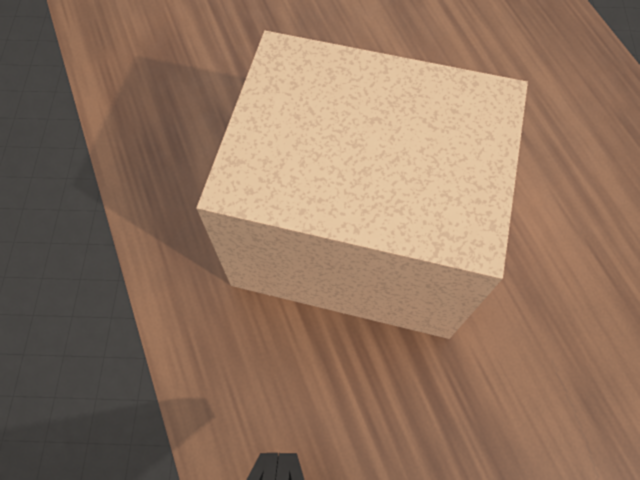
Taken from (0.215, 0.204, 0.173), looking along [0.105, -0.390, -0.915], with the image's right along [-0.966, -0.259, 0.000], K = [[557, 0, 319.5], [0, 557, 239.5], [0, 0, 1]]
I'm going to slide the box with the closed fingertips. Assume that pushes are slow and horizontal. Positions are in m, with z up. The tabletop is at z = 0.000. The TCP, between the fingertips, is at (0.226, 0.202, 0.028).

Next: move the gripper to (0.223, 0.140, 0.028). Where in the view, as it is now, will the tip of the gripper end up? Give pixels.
(348, 237)

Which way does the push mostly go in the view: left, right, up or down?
up

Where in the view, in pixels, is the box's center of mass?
(363, 194)

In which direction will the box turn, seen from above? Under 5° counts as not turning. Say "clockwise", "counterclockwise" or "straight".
straight
